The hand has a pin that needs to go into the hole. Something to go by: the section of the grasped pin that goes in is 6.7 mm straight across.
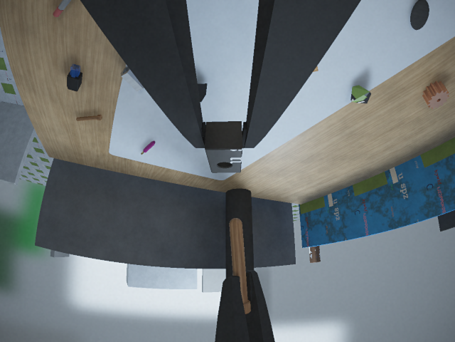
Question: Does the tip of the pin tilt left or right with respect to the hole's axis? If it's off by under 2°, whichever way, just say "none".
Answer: Left

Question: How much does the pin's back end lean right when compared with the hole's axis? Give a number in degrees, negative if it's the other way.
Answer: 4

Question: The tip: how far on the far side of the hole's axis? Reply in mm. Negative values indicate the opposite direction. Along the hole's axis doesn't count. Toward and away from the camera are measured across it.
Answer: 0.8

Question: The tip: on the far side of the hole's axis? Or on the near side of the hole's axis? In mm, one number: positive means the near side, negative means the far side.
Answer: -0.8
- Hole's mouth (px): (224, 165)
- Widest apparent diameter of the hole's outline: 15 px
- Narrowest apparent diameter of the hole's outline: 6 px
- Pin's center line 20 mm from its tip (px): (238, 255)
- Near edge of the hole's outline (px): (224, 162)
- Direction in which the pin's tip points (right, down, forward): [-0.07, -0.96, 0.28]
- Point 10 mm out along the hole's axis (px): (224, 182)
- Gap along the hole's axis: 29.4 mm
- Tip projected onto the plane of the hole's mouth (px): (234, 165)
